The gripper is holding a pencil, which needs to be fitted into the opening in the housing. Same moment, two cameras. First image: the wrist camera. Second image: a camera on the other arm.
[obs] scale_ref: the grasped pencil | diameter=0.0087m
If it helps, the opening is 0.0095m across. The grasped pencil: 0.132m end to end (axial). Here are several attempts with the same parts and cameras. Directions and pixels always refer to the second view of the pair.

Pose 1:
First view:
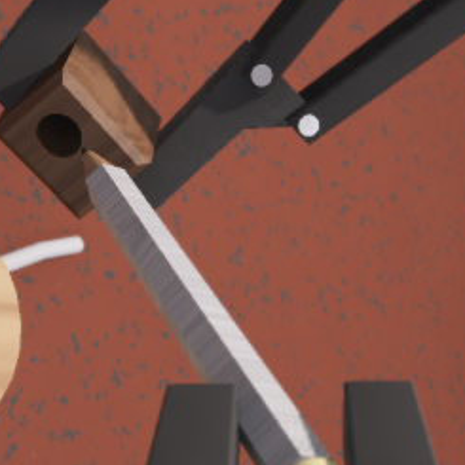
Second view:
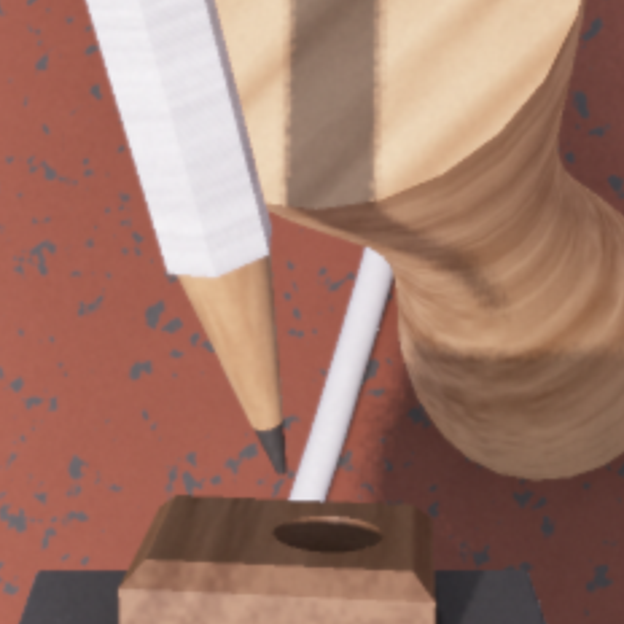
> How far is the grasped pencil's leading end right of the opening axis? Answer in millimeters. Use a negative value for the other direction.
-4
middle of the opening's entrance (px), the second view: (328, 533)
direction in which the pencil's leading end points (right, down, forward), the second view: [0.22, 0.76, 0.61]

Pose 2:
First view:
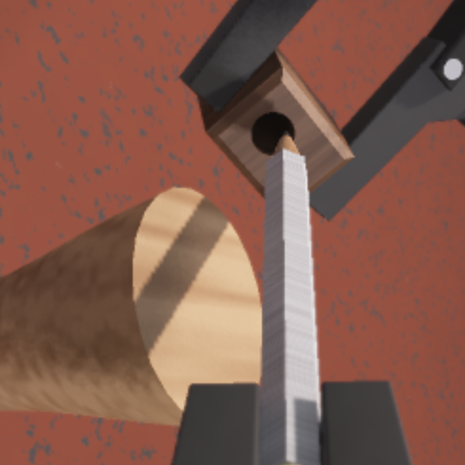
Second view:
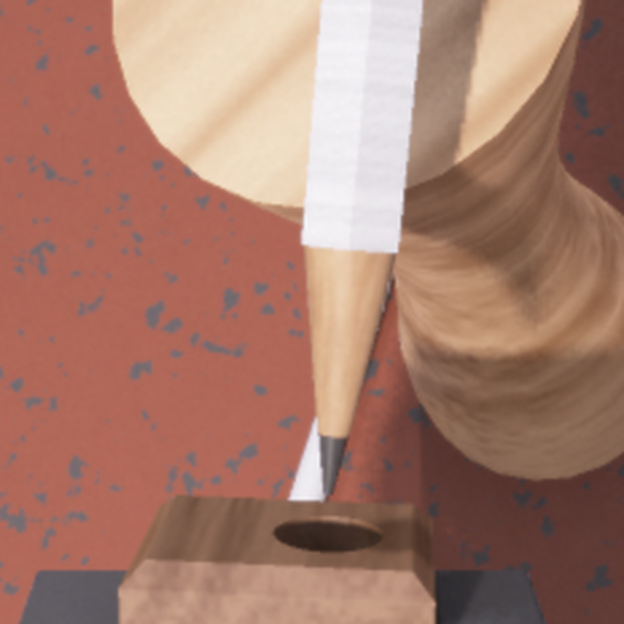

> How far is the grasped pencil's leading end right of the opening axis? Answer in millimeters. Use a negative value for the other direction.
0
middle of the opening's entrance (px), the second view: (328, 533)
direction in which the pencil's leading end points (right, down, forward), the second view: [-0.08, 0.96, 0.27]
